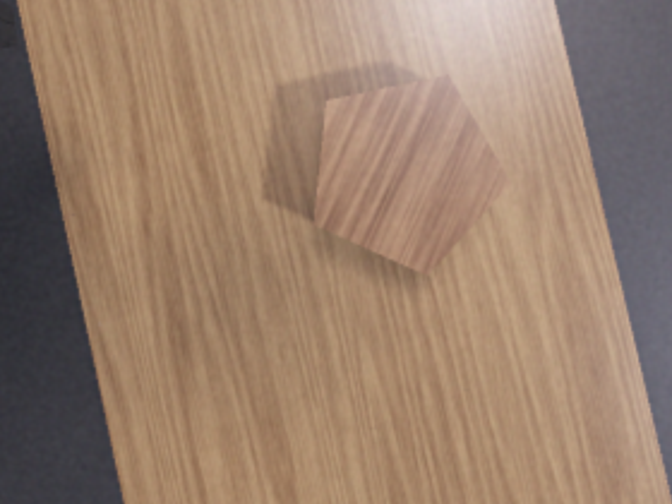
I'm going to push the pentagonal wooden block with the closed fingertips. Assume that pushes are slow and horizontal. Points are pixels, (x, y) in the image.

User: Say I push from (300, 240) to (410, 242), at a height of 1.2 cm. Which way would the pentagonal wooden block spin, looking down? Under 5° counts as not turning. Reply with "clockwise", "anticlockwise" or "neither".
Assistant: anticlockwise

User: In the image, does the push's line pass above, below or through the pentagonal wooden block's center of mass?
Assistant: Below it

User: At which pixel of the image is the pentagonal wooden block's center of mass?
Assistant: (404, 172)

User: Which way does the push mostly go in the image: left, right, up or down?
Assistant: right
